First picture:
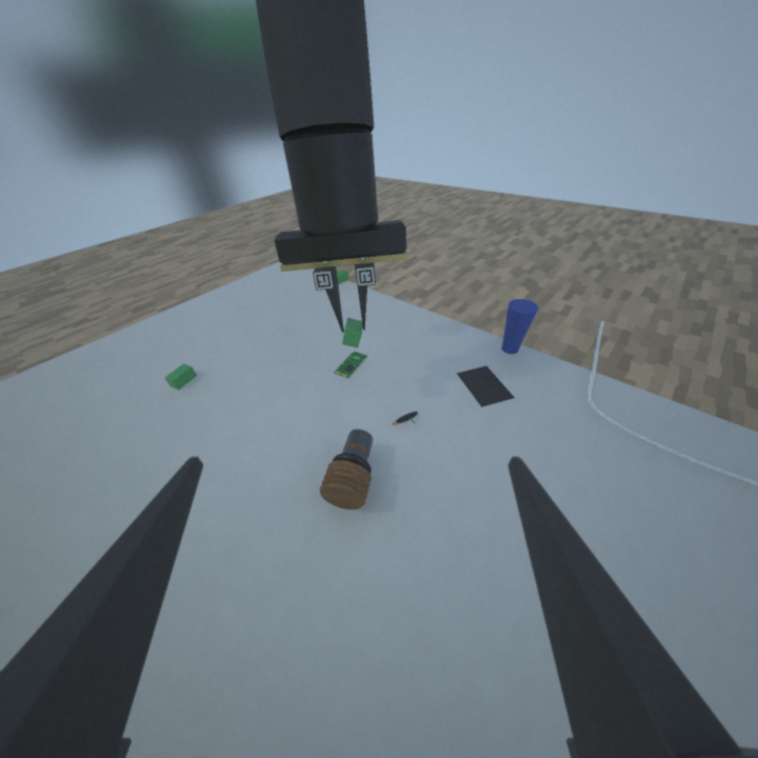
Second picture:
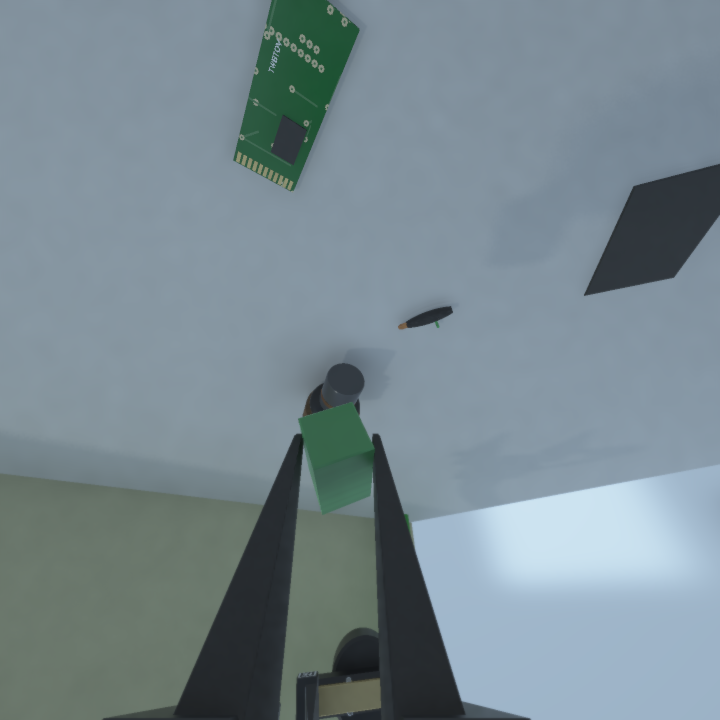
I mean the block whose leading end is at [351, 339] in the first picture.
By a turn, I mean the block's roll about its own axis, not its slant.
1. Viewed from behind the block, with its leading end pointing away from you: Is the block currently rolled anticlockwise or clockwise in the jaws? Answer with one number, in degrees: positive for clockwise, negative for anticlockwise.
-21.0
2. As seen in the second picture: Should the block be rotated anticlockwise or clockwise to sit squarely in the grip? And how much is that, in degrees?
Clockwise, 21.0°
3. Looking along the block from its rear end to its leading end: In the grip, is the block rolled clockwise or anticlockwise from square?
Anticlockwise
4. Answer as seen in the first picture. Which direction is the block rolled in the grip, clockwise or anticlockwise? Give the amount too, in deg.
Clockwise, 21.0°
